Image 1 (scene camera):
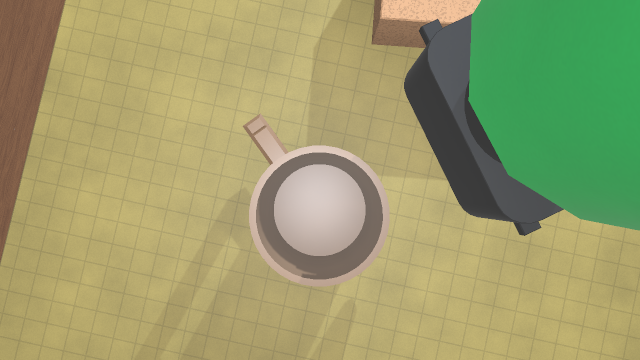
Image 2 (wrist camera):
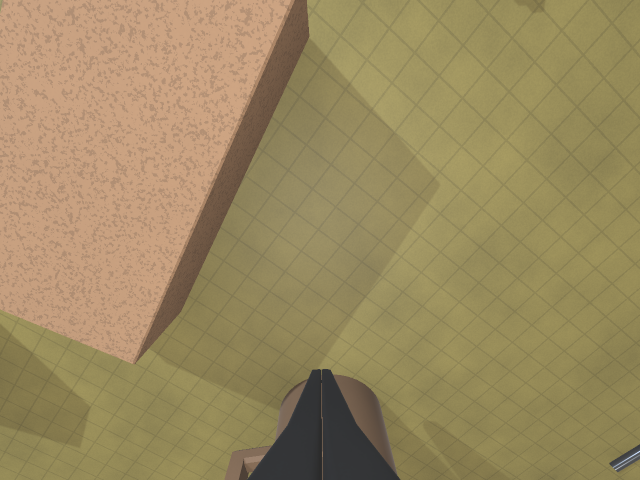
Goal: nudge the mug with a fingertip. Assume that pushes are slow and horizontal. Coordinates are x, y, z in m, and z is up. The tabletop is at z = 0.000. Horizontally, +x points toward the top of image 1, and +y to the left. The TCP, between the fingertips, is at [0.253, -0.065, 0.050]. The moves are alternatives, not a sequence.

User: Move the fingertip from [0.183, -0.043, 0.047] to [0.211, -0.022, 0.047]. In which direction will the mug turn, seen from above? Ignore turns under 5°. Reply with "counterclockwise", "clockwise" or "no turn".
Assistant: counterclockwise

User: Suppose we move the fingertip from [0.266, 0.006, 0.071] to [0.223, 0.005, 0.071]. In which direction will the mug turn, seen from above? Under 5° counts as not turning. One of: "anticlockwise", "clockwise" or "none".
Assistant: clockwise

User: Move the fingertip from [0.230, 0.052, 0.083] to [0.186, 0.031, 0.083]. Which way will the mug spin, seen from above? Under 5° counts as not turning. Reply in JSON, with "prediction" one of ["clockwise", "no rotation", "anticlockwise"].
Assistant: {"prediction": "anticlockwise"}

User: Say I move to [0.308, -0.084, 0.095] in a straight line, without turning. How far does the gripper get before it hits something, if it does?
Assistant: All the way

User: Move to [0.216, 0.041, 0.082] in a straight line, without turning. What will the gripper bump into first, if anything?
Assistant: The mug
